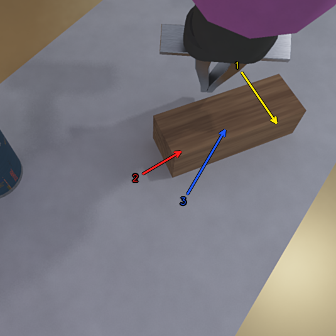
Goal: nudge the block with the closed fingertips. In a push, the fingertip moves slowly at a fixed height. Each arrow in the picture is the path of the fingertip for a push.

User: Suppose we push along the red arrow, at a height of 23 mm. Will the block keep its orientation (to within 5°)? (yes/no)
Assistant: yes
